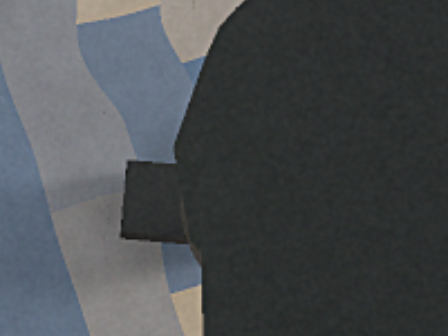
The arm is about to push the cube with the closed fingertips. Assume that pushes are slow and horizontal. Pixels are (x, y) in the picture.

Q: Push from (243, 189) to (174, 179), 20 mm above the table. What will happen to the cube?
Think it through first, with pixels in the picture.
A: In the picture, it goes mostly left.
The center of mass is at (158, 203).
The push's line passes above the center of mass.
Pushing left, above the center of mass, turns it counterclockwise.
Answer: It slides, and turns counterclockwise by about 20° (seen from above).
